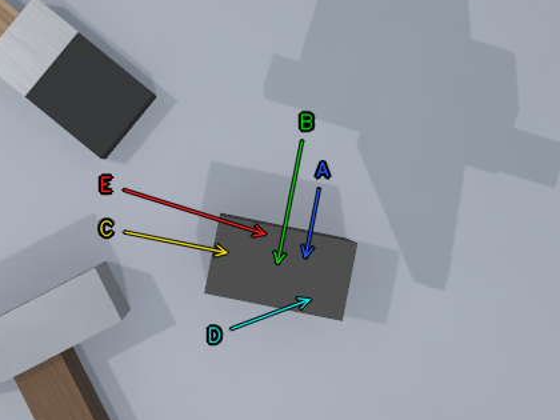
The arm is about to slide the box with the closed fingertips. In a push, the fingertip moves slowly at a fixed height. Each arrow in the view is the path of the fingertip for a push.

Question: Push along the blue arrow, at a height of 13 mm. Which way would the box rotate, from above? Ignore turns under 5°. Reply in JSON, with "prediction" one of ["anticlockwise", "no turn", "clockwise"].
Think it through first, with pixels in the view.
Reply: The push goes from [319, 188] to [305, 257].
In the view, it goes mostly down.
The center of mass is at [278, 264].
The push's line passes right of the center of mass.
Pushing down, right of the center of mass, turns it clockwise.
Answer: {"prediction": "clockwise"}
